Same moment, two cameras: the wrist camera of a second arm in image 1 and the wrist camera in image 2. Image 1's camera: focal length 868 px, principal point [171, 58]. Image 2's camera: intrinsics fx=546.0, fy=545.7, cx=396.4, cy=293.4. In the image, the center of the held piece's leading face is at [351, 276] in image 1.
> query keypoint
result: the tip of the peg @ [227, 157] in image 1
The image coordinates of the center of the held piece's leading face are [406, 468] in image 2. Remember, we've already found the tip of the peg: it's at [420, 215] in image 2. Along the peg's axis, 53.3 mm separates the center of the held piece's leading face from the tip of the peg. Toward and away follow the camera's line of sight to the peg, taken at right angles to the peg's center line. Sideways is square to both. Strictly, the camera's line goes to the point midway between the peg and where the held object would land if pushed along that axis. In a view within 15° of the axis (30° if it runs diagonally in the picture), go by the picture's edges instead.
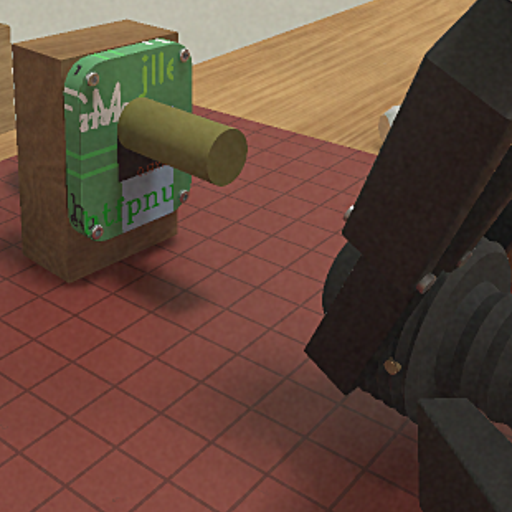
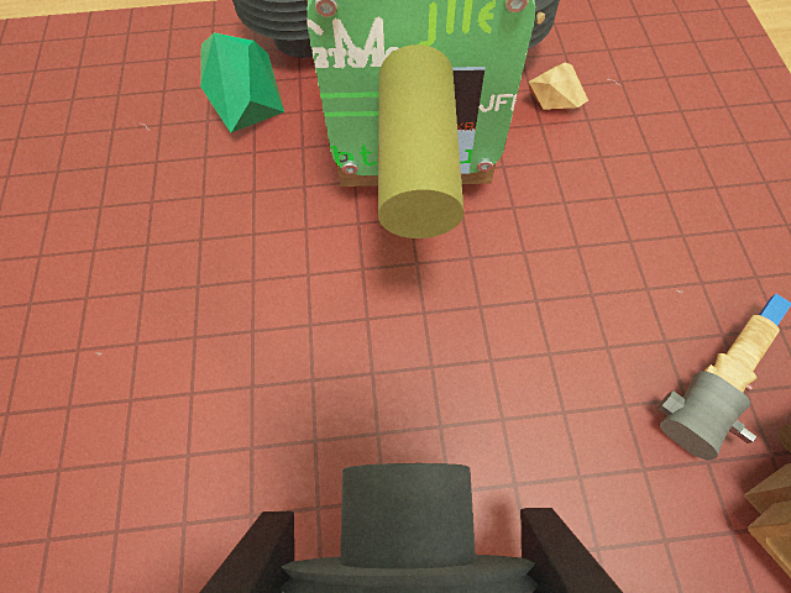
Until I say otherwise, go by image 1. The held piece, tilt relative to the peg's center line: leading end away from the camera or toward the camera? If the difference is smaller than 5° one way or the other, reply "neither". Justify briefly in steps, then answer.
Leading end at [351, 276]
30 mm back along its center line: [444, 325]
If it were straight, that would be at [445, 317]
The difference has a component of 1.9 px away from the camera
At about 1.54 px/mm, that's 1.9 / 1.54 = 1.2 mm
Its back end leans asin(1.2 / 30) = 2° that way, so its leading end points toward the camera
Answer: neither

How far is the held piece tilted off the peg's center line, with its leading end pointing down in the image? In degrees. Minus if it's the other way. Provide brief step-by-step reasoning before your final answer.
Leading end at [351, 276]
30 mm back along its center line: [444, 325]
If it were straight, that would be at [445, 317]
The difference has a component of 7.1 px down in the image
At about 3.79 px/mm, that's 7.1 / 3.79 = 1.9 mm
Its back end leans asin(1.9 / 30) = 4° that way, so its leading end points up in the image
Answer: -4
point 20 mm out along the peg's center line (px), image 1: [274, 175]
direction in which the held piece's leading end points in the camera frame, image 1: [-0.69, -0.27, 0.67]
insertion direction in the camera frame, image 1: [-0.69, -0.20, 0.70]
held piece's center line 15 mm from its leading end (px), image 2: [407, 542]
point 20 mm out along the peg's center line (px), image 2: [423, 293]
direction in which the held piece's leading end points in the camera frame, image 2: [-0.01, -0.93, 0.37]
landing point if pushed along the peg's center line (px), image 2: [402, 258]
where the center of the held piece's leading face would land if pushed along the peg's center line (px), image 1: [217, 216]

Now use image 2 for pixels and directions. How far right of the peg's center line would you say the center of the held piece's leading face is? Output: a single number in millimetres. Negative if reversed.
-4.8

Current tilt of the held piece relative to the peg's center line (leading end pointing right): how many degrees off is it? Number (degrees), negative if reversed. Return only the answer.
0

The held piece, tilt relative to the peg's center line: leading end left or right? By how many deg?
0°
